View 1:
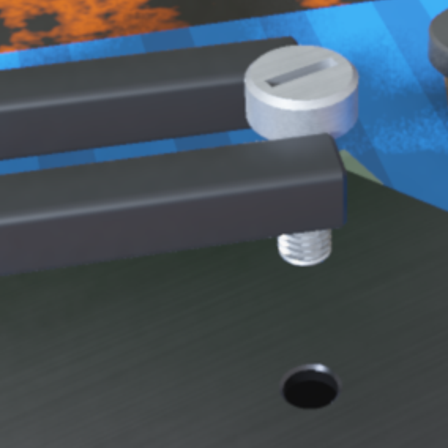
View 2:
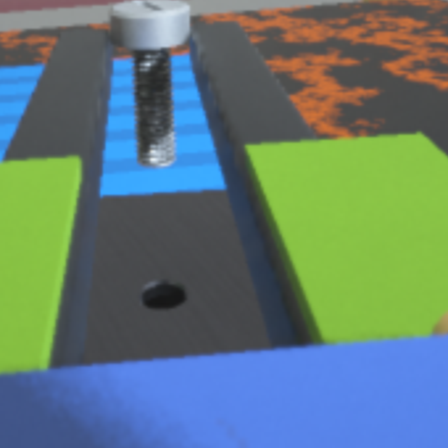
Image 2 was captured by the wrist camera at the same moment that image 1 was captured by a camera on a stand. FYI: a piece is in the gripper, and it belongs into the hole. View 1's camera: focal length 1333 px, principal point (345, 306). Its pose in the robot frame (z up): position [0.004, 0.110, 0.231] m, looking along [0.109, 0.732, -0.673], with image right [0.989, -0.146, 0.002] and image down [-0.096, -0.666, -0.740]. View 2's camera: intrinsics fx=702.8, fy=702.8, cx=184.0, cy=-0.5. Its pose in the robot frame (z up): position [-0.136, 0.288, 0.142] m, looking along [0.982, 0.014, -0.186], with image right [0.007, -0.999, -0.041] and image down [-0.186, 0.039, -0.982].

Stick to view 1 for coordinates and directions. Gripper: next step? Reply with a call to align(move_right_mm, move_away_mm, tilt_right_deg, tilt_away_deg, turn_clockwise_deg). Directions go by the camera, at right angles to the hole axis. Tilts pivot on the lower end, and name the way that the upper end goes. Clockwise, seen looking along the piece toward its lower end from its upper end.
align(0.5, 0.0, 0, 0, 0)
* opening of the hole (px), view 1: (310, 386)
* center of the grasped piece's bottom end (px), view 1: (305, 249)
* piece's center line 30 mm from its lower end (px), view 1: (302, 114)
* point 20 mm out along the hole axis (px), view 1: (308, 314)
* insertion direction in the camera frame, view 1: [0.00, 0.74, 0.67]
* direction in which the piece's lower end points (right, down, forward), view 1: [-0.01, 0.74, 0.68]
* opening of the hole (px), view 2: (163, 294)
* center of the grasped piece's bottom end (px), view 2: (156, 160)
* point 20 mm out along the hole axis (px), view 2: (159, 221)
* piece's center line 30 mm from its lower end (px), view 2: (150, 40)
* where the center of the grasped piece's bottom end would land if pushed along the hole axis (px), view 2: (163, 295)
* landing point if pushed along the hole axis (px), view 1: (308, 386)
